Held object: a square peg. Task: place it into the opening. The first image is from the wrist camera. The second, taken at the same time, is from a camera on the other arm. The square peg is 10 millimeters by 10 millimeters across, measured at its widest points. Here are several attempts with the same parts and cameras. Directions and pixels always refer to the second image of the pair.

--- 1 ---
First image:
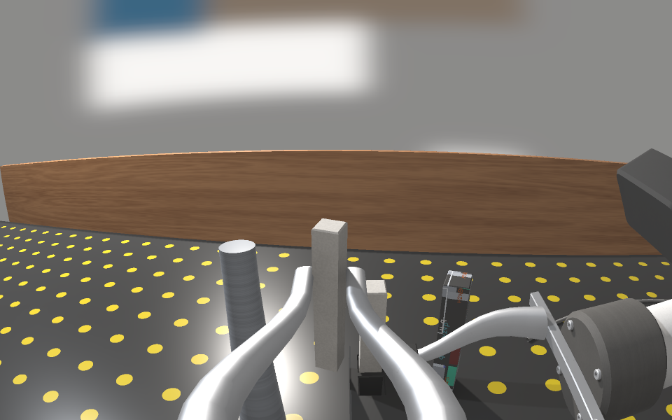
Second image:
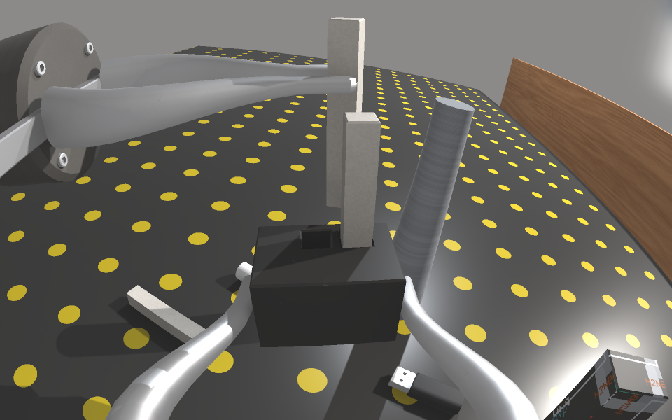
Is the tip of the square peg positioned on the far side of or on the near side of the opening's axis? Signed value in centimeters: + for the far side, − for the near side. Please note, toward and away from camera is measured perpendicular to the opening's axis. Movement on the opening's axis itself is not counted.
1.89
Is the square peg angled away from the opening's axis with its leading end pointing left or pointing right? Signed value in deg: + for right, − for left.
0
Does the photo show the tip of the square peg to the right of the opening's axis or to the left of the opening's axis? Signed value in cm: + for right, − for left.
0.93
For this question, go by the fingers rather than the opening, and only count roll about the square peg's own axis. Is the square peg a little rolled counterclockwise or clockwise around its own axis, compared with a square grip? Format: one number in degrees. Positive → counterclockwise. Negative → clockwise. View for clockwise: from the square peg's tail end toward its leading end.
-19
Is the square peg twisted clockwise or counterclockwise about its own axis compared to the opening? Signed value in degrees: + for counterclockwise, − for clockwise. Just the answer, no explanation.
-19
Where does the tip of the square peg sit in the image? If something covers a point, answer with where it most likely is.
(342, 202)
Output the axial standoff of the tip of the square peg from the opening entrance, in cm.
0.39 cm

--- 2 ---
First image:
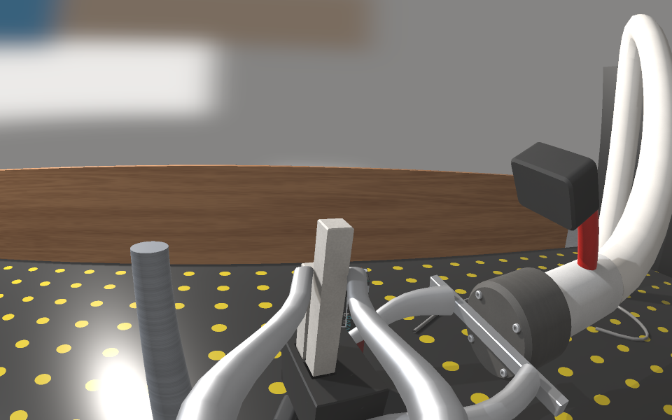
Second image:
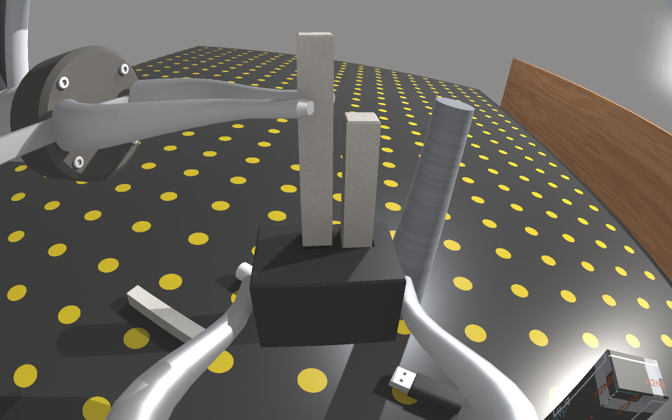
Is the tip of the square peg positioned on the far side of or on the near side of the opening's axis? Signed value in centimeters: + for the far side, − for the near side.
0.00
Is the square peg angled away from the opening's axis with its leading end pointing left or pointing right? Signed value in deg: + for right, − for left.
0
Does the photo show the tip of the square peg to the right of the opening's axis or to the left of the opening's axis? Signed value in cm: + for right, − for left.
0.01
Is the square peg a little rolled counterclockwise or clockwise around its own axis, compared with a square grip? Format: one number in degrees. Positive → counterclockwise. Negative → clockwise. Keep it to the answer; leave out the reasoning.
23
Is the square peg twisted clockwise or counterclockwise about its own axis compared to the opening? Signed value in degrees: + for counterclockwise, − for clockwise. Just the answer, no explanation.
0
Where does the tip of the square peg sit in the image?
(316, 238)
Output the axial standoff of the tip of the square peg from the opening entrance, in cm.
0.02 cm

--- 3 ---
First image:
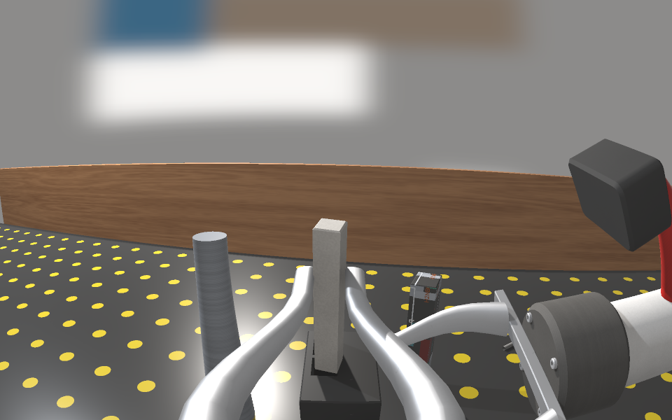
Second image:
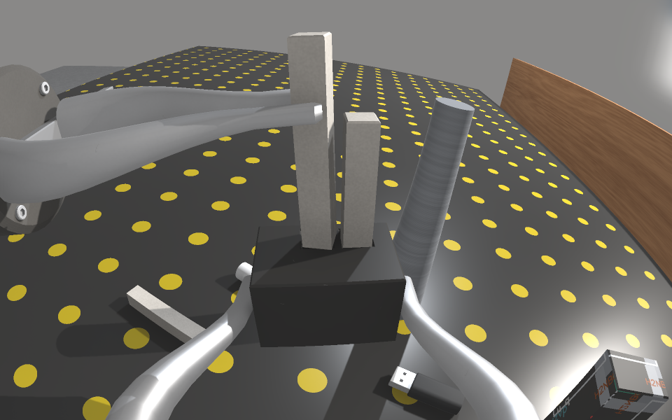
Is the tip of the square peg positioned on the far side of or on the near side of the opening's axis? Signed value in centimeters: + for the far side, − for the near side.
-0.18
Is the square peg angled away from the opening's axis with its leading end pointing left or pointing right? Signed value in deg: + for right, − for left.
2
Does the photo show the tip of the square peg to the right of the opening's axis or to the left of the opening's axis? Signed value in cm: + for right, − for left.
0.12
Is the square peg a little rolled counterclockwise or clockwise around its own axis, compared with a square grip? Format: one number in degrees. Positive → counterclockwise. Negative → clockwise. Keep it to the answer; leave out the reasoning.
-14
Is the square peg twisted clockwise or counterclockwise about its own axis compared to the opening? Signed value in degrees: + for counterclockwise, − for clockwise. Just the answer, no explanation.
-14
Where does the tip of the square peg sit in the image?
(320, 240)
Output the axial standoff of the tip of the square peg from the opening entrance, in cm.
0.04 cm
